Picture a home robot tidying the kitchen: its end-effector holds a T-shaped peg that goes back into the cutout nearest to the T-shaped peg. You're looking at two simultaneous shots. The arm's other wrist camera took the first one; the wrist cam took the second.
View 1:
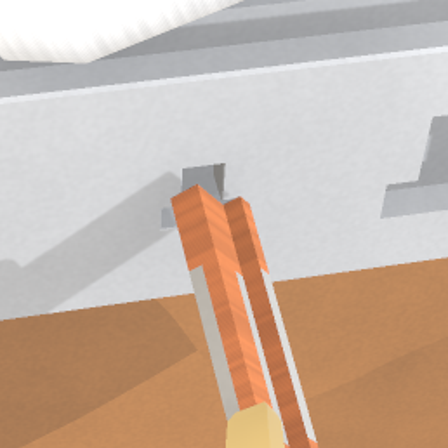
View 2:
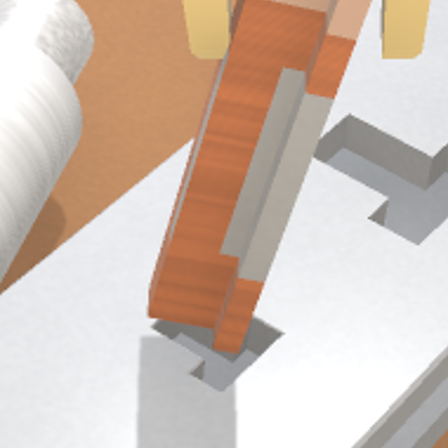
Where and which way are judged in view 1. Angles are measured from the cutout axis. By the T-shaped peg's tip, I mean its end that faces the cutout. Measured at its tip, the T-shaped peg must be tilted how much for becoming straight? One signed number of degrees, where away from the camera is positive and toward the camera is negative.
+9.7°
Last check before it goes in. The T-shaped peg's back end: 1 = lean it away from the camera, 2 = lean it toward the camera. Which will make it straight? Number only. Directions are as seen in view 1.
2
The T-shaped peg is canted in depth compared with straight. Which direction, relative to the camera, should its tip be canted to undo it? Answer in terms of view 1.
Away from the camera
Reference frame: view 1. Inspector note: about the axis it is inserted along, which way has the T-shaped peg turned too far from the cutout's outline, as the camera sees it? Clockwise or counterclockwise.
counterclockwise
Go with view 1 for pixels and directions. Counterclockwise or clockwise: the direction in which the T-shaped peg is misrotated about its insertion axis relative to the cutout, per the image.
counterclockwise
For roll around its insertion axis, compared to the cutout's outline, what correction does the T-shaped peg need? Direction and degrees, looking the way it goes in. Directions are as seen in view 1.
Clockwise 34.8°
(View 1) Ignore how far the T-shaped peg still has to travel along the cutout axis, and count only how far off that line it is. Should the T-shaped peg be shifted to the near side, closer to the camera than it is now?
No
